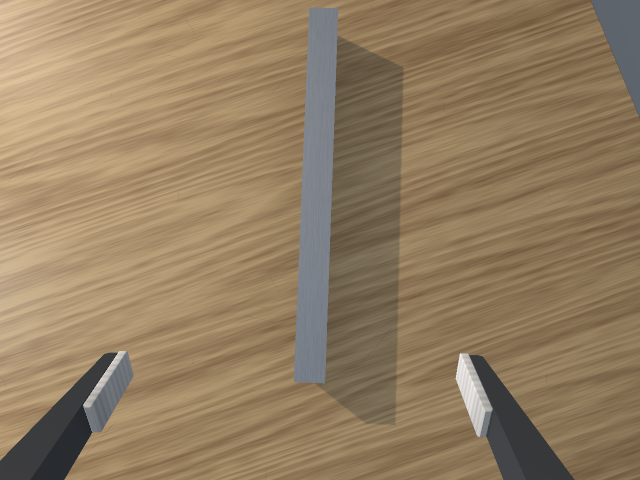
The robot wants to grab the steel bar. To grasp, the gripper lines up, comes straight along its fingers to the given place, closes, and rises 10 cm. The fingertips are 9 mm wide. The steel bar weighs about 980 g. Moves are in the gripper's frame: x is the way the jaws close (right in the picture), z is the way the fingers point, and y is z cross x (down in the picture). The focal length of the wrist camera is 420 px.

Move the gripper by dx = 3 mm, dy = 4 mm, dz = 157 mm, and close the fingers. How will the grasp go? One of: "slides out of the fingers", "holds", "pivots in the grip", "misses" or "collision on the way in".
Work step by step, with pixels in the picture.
Open fingertips: (243, 193) and (391, 193)
Their height above the table: 21 mm
Way in: clear.
The fingers overlap it by 13 mm from their tips.
Width at the pads: 18 mm
Once gripped, the pads press on it head-on.
Weight: about 980 g
Center of mass: (317, 193)
The pads can hold that.
Answer: holds

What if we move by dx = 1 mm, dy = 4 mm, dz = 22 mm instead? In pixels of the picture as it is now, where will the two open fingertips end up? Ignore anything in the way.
(166, 327) and (441, 328)

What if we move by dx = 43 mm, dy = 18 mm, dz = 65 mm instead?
(299, 292) and (510, 293)
